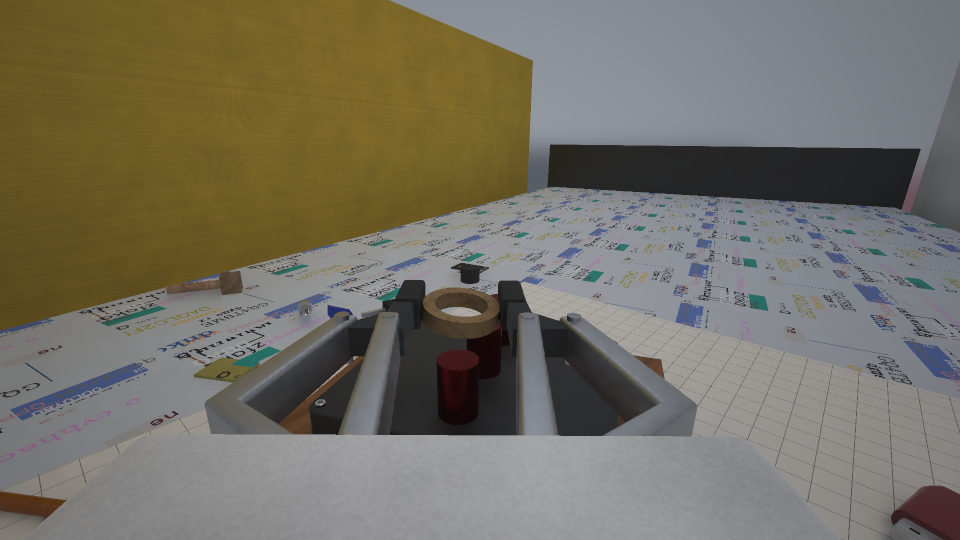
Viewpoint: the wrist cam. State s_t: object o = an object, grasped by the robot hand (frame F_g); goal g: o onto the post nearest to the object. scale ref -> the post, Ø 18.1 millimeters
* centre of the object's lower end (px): [460, 319]
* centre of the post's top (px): [457, 359]
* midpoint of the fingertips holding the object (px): [461, 294]
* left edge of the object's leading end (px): [422, 316]
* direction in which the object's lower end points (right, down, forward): [-0.09, 0.92, 0.38]
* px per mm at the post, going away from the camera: 1.2
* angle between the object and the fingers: 85°
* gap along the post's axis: 20.0 mm
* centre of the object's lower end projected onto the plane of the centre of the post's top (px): [460, 363]
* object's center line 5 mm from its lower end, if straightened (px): [460, 307]
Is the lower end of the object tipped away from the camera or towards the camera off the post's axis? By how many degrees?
5° away
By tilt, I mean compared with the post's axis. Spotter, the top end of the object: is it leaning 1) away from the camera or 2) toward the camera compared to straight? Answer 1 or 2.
2
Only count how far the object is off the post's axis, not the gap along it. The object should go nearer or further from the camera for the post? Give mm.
Further, 3.1 mm.
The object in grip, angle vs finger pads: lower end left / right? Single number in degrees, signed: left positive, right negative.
5
